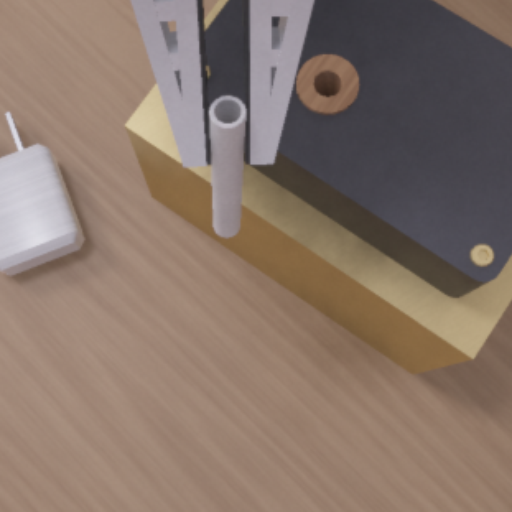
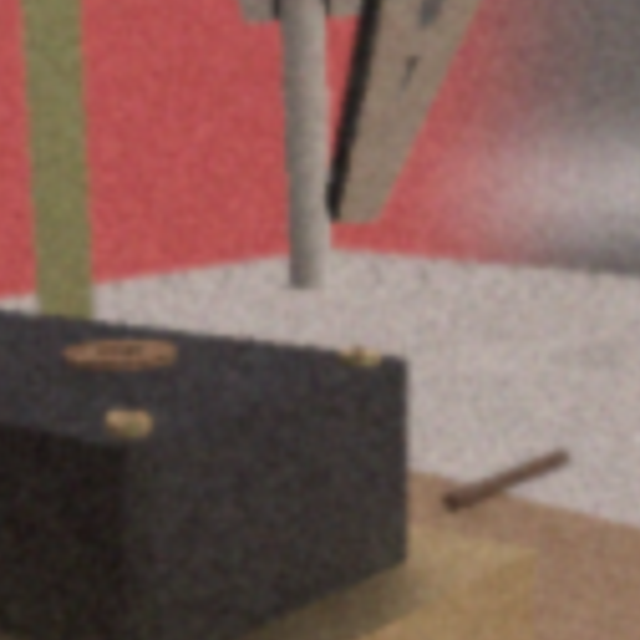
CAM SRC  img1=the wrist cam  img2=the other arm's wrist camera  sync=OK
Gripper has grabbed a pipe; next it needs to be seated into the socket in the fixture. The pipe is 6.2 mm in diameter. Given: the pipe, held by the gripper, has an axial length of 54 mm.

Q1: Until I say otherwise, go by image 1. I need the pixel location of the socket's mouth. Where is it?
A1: (327,83)
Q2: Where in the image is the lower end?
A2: (226,224)
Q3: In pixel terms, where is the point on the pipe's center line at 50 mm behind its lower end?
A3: (227,123)
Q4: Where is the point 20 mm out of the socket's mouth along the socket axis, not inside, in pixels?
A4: (337,47)
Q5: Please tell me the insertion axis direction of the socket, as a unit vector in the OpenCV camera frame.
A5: [0.04, 0.20, 0.98]
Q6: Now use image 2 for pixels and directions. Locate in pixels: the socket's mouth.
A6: (119,350)
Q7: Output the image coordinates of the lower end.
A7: (310,284)
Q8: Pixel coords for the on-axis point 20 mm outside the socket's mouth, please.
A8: (113,199)
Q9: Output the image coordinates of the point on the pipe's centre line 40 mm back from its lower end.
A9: (302,15)
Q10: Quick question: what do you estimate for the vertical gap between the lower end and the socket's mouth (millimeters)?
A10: 2.8 mm
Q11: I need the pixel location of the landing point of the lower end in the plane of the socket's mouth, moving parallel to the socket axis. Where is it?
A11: (311,302)
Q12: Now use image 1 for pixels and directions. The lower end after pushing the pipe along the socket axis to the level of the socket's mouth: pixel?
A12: (227,227)
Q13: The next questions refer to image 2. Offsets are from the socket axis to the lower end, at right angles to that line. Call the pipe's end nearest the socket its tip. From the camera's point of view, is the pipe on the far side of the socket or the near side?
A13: The far side
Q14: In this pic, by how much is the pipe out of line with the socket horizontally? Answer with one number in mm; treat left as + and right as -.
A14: -26.9 mm
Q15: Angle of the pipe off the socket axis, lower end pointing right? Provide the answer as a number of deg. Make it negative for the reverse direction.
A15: 1
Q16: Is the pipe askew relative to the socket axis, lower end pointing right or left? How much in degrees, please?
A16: Right, 1 degree
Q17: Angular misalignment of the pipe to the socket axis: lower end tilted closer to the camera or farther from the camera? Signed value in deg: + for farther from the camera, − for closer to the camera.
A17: 7
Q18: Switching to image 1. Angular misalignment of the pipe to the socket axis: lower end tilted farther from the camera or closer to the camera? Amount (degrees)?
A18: Closer, 7 degrees
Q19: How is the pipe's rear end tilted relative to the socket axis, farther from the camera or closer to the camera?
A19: Farther
